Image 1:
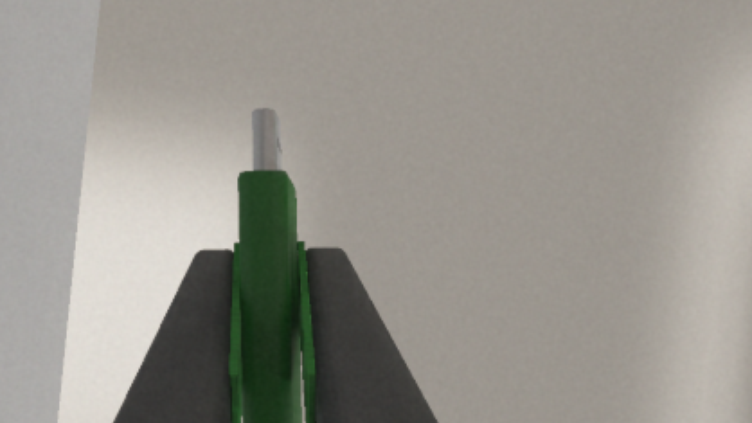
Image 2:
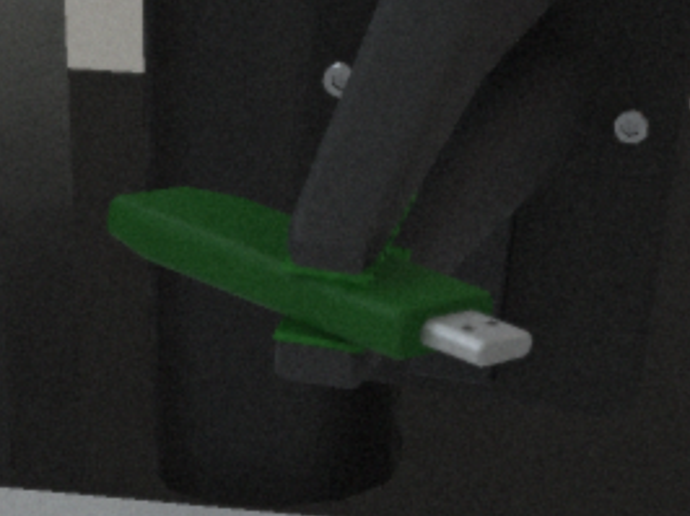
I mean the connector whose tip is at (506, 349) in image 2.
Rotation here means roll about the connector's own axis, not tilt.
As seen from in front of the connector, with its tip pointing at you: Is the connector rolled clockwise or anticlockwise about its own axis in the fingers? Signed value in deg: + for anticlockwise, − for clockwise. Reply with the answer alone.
-5
